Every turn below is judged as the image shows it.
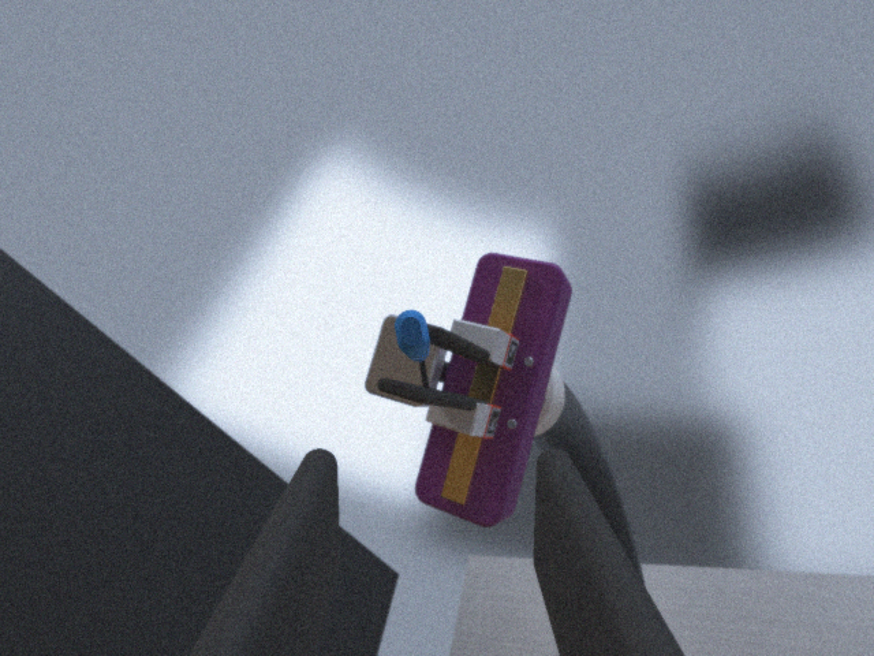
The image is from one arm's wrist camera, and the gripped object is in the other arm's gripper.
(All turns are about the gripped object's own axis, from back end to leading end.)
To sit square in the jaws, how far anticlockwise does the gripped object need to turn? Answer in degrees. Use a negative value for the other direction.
-26
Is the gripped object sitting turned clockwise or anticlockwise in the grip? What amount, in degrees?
anticlockwise, 26 degrees
